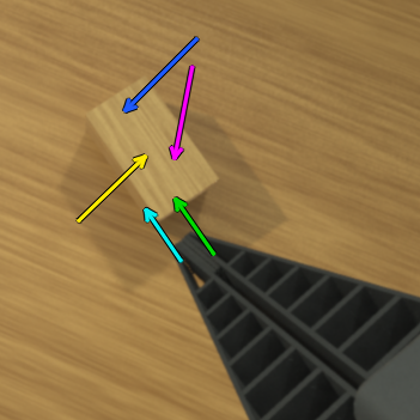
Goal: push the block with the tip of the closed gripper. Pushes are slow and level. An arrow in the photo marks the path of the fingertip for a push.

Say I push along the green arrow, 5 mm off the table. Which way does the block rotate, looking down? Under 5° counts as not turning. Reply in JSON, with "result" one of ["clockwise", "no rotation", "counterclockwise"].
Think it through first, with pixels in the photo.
The push goes from [213, 253] to [175, 199].
In the photo, it goes mostly up.
The center of mass is at [148, 153]. Projected to the push's height, it's at [146, 158].
The push's line passes through the center of mass.
Pushing up, through the center of mass, slides it with almost no turn.
Answer: {"result": "no rotation"}
